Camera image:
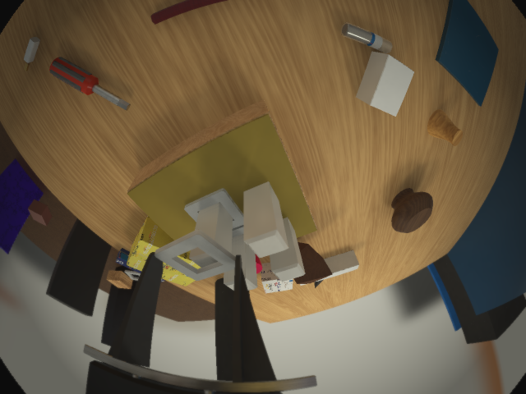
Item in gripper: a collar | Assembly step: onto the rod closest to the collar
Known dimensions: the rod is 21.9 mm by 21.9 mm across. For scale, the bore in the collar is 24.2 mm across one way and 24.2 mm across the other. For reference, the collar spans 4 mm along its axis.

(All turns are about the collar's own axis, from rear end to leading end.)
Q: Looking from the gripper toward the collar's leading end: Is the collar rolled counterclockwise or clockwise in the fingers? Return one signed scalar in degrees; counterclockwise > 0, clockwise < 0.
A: +30
